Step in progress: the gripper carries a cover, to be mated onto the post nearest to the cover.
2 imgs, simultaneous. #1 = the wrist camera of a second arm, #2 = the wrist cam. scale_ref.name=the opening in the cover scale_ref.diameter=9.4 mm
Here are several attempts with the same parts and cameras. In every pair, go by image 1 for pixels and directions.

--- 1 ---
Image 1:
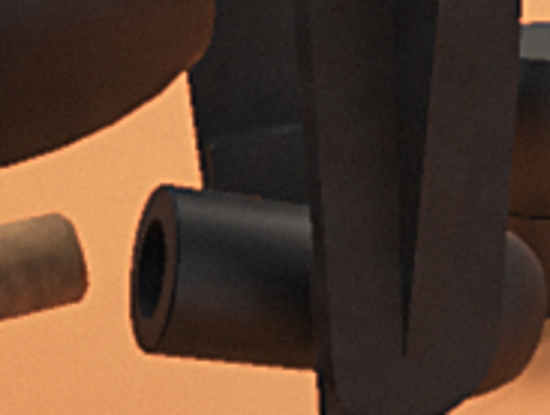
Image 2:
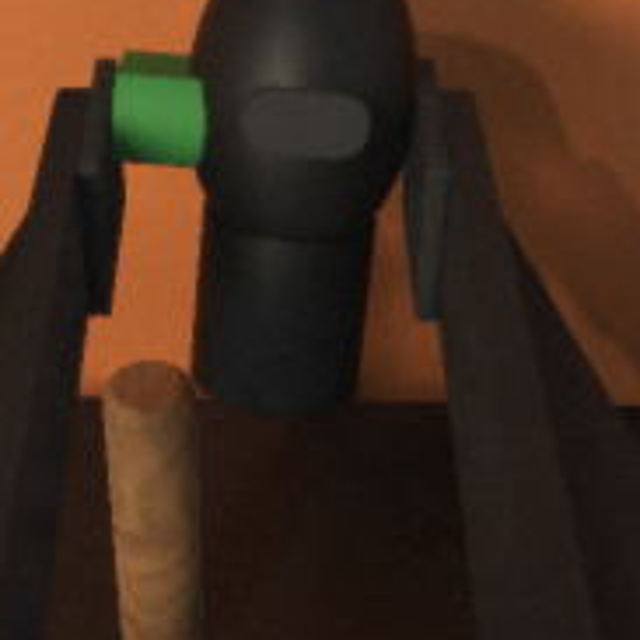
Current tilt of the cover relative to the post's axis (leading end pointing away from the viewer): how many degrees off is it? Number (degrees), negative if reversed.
-5
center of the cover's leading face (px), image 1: (151, 269)
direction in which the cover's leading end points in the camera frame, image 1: [-0.92, -0.04, -0.40]

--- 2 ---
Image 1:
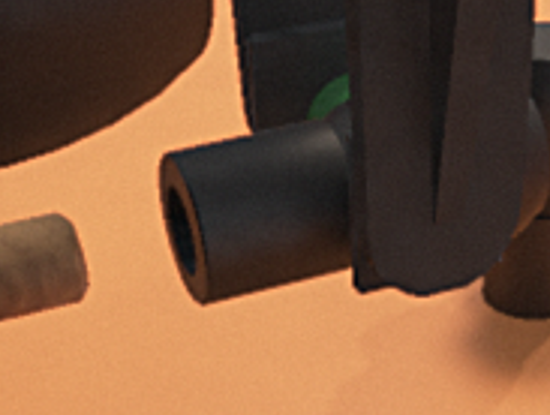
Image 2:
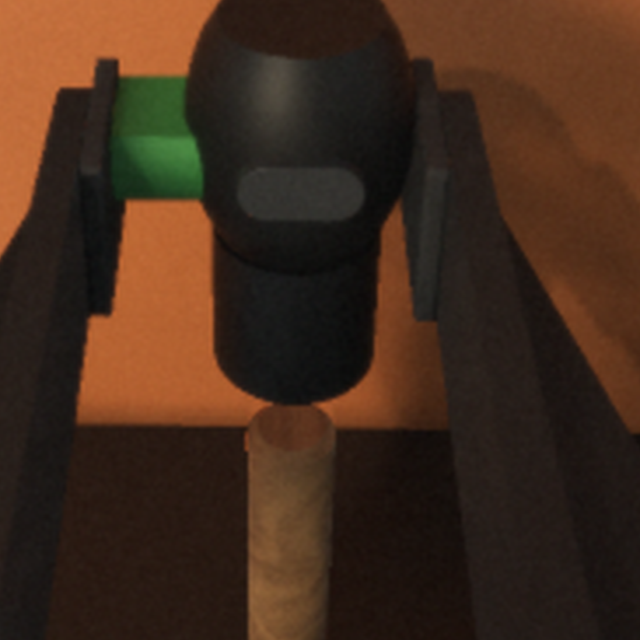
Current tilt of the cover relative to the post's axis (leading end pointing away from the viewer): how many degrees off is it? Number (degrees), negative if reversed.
0
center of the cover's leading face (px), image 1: (181, 230)
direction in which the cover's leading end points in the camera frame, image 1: [-0.93, 0.28, -0.25]

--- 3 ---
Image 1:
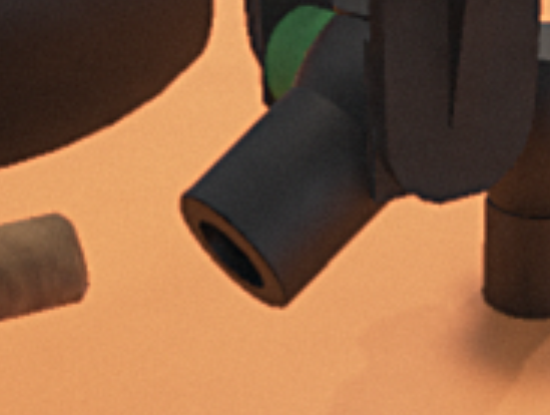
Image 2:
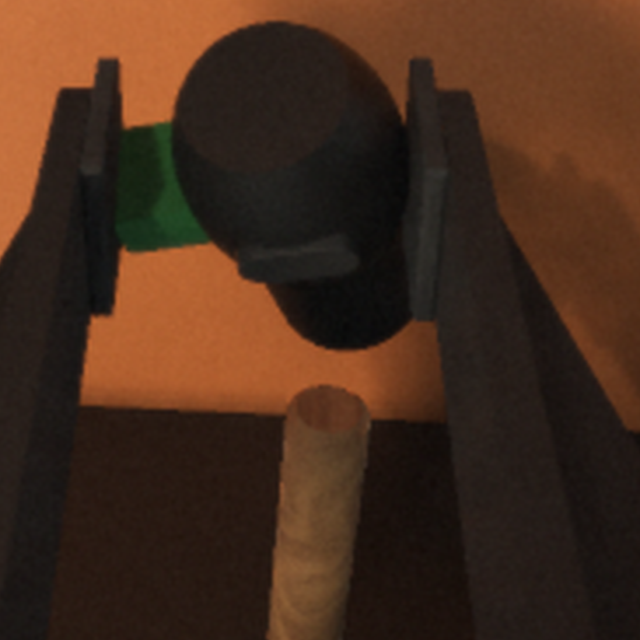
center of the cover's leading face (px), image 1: (231, 254)
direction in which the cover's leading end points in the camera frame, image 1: [-0.68, 0.72, -0.15]

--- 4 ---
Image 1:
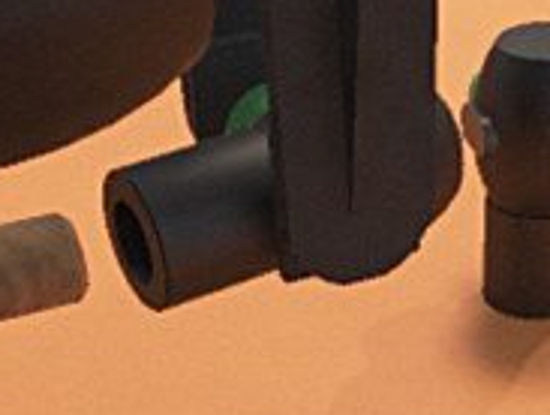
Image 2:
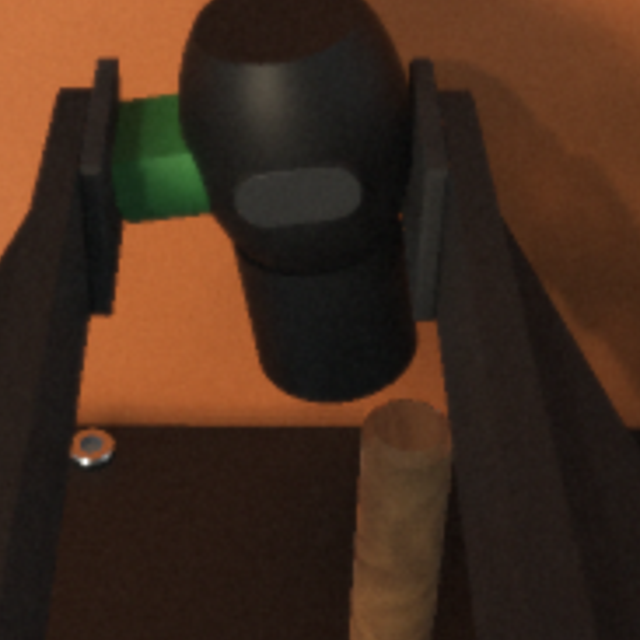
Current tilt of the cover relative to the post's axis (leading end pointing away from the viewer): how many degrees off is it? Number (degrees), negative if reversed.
-8
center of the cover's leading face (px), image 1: (133, 242)
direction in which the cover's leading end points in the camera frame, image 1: [-0.85, 0.38, -0.36]
